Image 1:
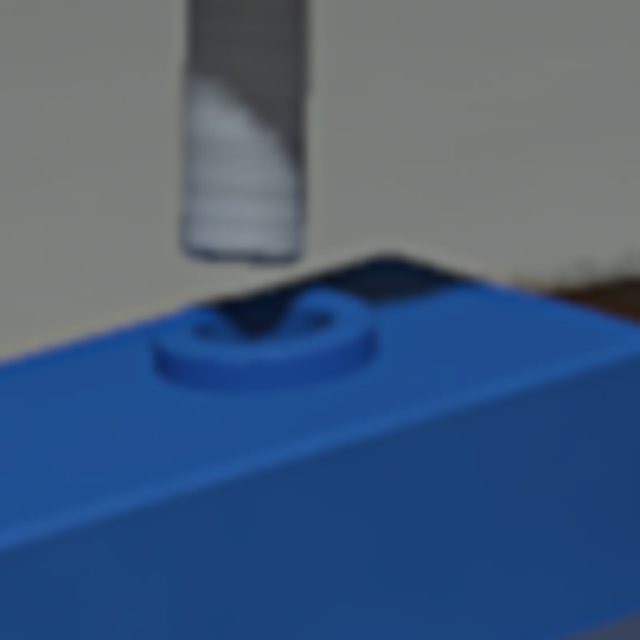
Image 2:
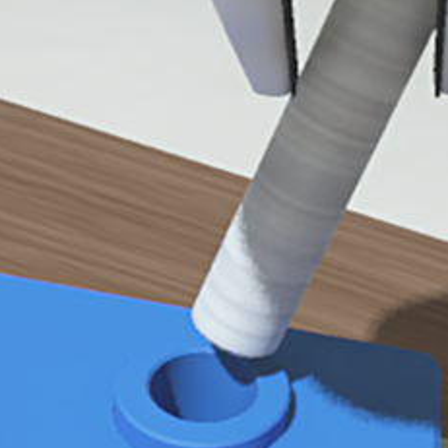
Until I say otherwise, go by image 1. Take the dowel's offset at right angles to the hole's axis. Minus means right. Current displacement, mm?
1 mm
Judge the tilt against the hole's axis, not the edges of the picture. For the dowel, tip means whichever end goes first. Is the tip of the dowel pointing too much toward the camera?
Yes
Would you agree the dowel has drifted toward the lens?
No
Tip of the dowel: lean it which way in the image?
Right
